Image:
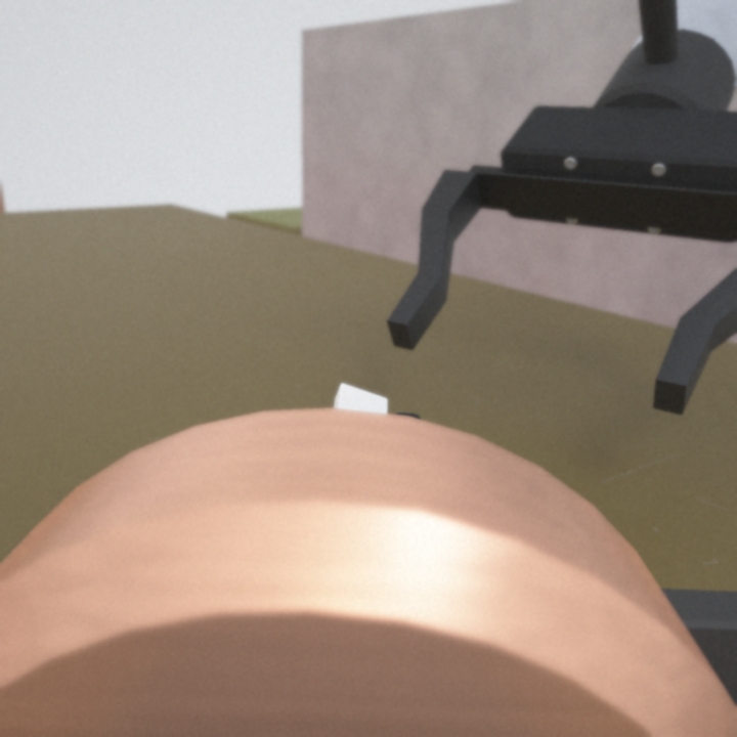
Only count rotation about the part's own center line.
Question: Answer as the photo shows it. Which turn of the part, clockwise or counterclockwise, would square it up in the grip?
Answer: Counterclockwise
